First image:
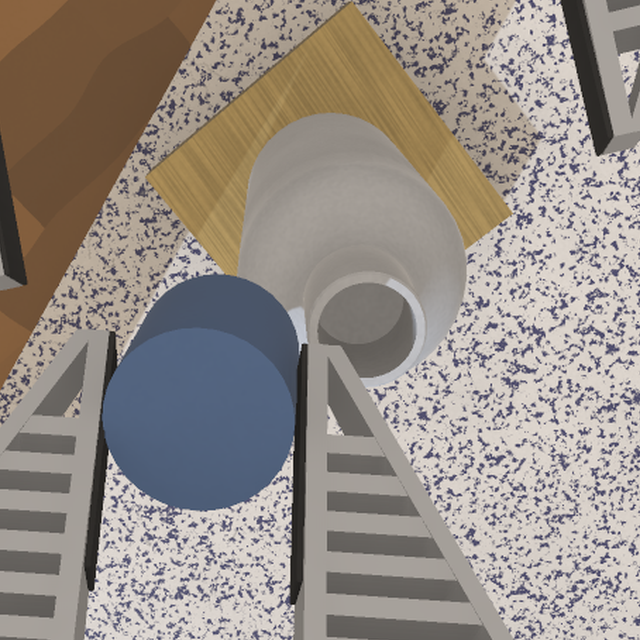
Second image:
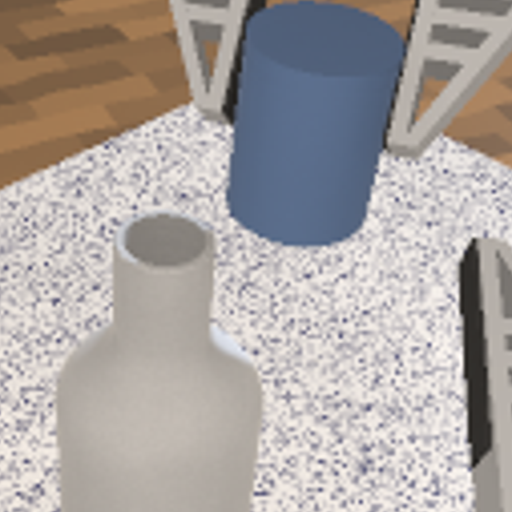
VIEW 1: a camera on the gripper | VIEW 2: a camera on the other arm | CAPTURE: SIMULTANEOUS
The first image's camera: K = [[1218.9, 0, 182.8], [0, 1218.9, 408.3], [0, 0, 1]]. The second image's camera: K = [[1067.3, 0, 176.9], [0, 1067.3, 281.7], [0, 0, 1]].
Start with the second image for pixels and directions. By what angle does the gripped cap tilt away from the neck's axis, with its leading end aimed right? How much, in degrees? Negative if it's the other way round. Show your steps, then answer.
Leading end at x=295, y=205
20 mm back along its center line: x=319, y=71
If it were straight, that would be at x=313, y=70
The difference has a component of 6.3 px right
At about 8.32 px/mm, that's 6.3 / 8.32 = 0.8 mm
Its tail end leans asin(0.8 / 20) = 2° that way, so its leading end points left
Answer: -2
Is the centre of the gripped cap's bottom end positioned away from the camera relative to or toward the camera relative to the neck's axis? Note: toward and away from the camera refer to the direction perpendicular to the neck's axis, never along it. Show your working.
The second image: leading end at x=295, y=205, neck at x=164, y=239
The first image: leading end at x=218, y=353, neck at x=366, y=330
Let g be the gap along the axis, d the offset away from the second image's camera, and s the offset to the right in the second image
s ≈ 17.5 mm
In the second image it looks 5.2 mm out along the axis: 0.79 g + 0.61 d - 0.04 s = 5.2
In the first image it looks -2.3 mm out along the axis: 0.27 g + 0.96 d - 0.1 s = -2.3
Solving: g = 10.1 mm, d = -3.4 mm
Answer: Toward
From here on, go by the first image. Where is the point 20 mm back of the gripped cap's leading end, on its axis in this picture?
x=202, y=406
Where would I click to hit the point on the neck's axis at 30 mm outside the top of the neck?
x=389, y=408
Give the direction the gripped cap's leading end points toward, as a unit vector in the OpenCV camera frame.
[0.11, -0.31, 0.94]
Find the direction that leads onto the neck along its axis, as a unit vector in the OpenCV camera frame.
[0.07, -0.32, 0.95]
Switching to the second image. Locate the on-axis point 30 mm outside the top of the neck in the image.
x=171, y=47
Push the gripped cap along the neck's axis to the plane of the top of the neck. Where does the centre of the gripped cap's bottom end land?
x=288, y=264
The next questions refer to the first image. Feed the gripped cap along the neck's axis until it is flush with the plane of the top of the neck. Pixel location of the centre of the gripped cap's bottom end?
x=221, y=330
